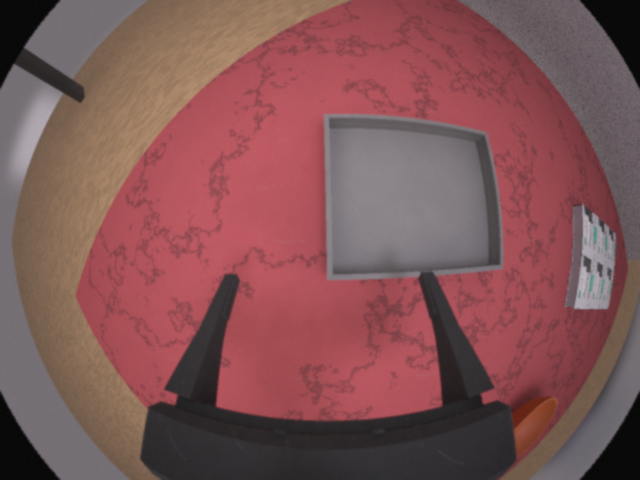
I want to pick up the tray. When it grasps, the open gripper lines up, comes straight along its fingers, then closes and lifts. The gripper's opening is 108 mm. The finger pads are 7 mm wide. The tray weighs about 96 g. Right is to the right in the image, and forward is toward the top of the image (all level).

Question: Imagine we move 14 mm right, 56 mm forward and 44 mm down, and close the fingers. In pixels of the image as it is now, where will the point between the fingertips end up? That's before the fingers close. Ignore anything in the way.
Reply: (347, 198)

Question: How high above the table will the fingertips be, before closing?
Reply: 11 mm

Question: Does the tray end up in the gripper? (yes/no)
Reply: yes

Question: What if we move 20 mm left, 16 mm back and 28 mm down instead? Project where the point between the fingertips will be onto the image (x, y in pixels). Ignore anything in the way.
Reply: (300, 294)

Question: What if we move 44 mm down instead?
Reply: (329, 270)

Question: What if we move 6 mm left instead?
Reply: (318, 278)

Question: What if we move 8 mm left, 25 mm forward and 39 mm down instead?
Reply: (318, 237)

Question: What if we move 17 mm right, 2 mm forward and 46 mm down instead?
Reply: (351, 267)

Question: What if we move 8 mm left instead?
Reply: (315, 277)

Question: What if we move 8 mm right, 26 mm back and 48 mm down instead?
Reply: (338, 302)
